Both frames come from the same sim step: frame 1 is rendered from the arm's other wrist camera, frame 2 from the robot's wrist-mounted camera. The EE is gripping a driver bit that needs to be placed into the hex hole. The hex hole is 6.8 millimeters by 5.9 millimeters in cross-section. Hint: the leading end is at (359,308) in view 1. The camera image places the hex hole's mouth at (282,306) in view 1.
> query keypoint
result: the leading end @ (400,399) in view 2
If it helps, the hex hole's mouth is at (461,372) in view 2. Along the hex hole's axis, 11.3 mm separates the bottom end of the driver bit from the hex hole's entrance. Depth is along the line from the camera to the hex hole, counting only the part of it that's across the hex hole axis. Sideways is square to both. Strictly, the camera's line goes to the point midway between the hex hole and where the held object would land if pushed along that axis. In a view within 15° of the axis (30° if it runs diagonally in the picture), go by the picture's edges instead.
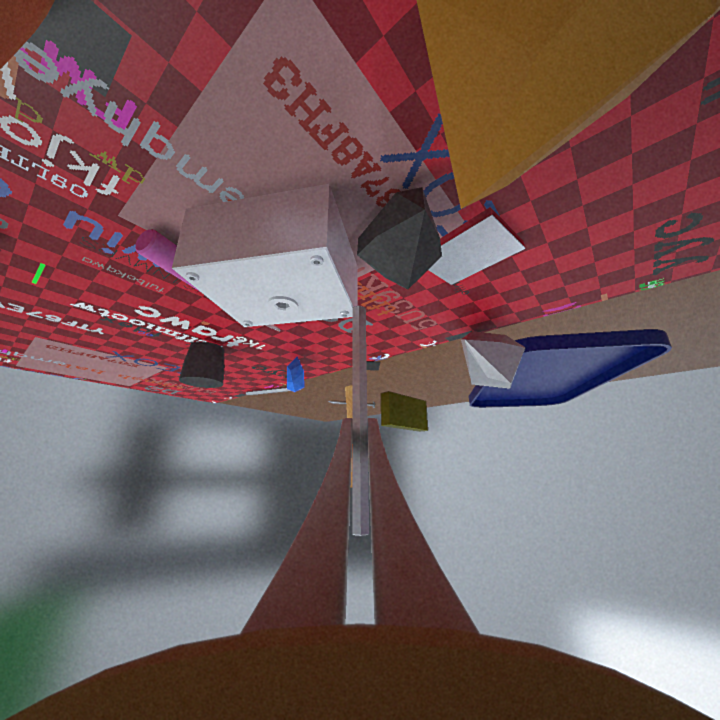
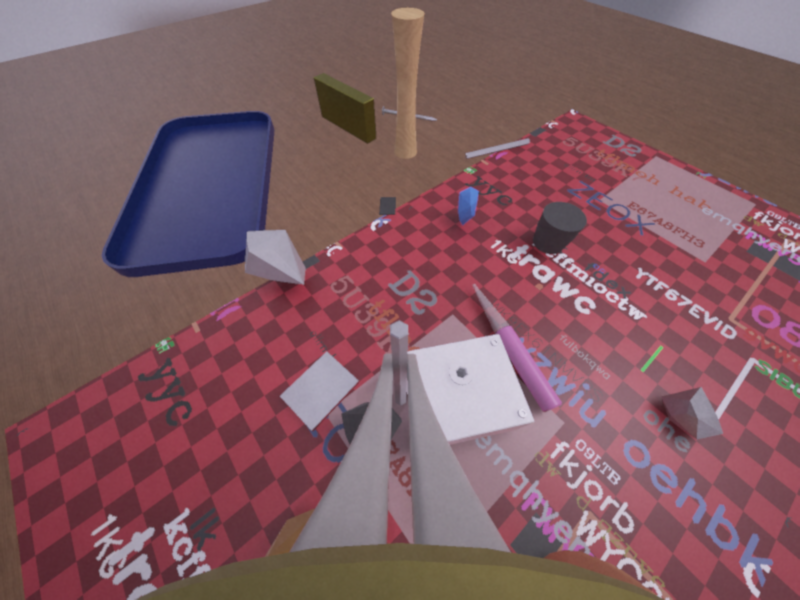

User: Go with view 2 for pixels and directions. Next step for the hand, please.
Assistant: Twist the driver bit 11 degrees counterclockwise, as seen from its back end. Shift the driver bit 27.0 mm right and 31.1 mm farther from the camera. Then guide it straight in.
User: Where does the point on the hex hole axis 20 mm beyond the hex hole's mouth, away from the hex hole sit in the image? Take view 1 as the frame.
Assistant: (279,344)
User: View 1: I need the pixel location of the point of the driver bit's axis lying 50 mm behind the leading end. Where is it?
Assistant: (359,431)
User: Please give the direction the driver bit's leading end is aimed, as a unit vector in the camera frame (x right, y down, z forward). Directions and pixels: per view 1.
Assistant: [-0.01, -0.95, 0.32]
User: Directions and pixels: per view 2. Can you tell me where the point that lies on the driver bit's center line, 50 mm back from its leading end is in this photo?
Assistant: (400,367)
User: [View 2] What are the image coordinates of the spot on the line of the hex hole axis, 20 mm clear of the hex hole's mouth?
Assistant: (467,361)
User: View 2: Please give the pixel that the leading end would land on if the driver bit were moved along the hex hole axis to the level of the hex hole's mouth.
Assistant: (400,404)
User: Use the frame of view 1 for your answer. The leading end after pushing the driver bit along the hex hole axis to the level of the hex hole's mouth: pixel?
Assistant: (359,285)
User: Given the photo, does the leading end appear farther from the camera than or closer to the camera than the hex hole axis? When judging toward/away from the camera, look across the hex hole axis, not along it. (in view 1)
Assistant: Closer
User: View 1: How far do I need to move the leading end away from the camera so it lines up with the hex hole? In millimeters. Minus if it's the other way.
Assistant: 23.7
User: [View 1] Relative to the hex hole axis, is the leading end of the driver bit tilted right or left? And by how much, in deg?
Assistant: Left, 1 degree
